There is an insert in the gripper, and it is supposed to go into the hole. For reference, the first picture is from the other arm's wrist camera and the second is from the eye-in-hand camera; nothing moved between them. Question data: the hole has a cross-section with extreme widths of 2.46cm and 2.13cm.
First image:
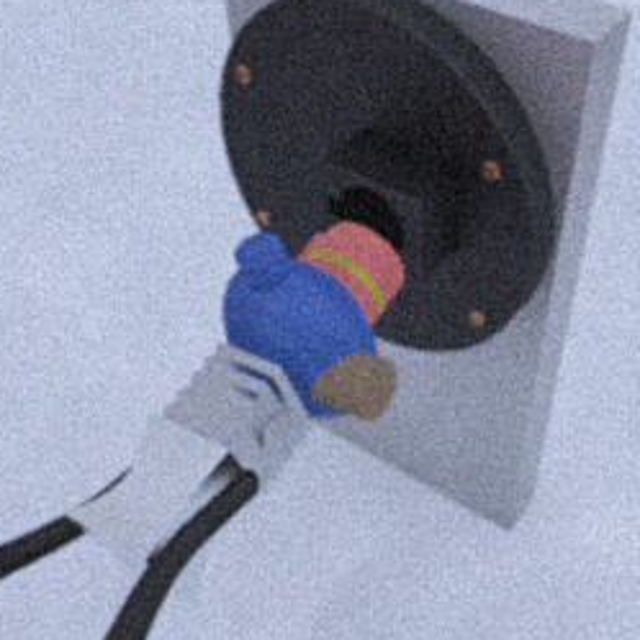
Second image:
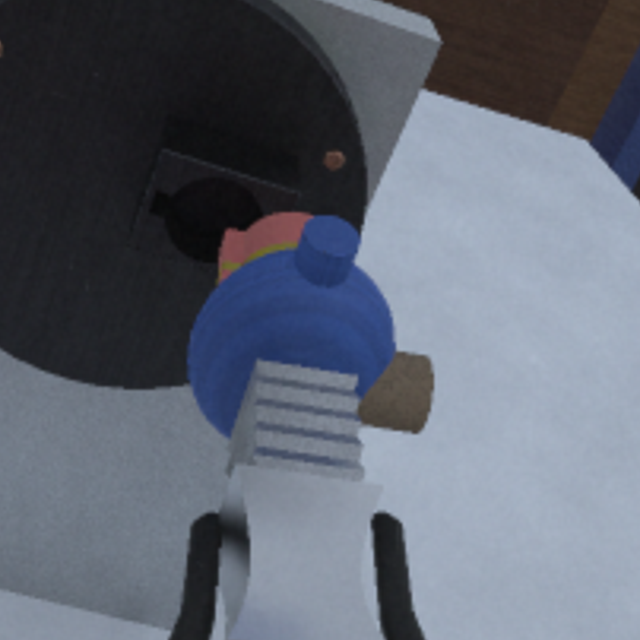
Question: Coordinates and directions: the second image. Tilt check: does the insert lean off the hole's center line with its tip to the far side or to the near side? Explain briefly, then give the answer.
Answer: If it were straight, the insert would be seen about 30° from end-on
It's seen about 43° from end-on
Its rear end leans 43 - 30 = 13° to the far side, so its tip points to the near side
Answer: Near side

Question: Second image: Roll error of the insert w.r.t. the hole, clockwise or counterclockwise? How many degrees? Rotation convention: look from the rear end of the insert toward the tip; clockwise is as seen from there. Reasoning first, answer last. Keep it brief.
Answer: Across its tip, its midline runs from [234, 239] to [345, 259]
Matched to the hole, that would run from [236, 234] to [343, 264]
So it's rolled about 7° counterclockwise
Answer: Counterclockwise, 7°

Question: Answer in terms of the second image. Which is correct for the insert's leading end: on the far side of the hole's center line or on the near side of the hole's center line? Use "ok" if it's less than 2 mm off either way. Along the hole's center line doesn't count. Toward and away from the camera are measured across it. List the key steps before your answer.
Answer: The second image: tip at [290, 249], hole at [213, 220]
The first image: tip at [367, 255], hole at [370, 223]
Let g be the gap along the axis, d the offset away from the second image's camera, and s the offset to the right in the second image
s ≈ 15.9 mm
In the second image it looks 5.0 mm out along the axis: 0.47 g + 0.88 d - 0.06 s = 5.0
In the first image it looks 5.1 mm out along the axis: 0.77 g + 0.33 d - 0.54 s = 5.1
Solving: g = 19.3 mm, d = -3.5 mm
Answer: Near side

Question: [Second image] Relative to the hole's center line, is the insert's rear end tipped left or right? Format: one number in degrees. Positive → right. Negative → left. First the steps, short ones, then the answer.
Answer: Tip at [290, 249]
50 mm back along its center line: [291, 460]
If it were straight, that would be at [302, 408]
The difference has a component of 9.6 px left
At about 6.25 px/mm, that's 9.6 / 6.25 = 1.5 mm
Its rear end leans asin(1.5 / 50) = 2° that way, so its tip points right
Answer: -2

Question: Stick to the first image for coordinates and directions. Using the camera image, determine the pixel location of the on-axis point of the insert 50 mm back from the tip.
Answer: [242, 418]

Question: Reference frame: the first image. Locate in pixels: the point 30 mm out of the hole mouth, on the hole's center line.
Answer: [296, 286]

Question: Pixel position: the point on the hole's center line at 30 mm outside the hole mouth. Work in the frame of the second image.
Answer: [209, 295]

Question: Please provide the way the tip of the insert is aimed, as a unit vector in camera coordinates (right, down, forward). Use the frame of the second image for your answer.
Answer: [-0.01, -0.56, 0.83]

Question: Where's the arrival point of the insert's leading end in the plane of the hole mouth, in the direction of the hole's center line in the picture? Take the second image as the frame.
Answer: [287, 205]

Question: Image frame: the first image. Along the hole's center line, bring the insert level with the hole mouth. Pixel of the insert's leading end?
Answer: [414, 213]
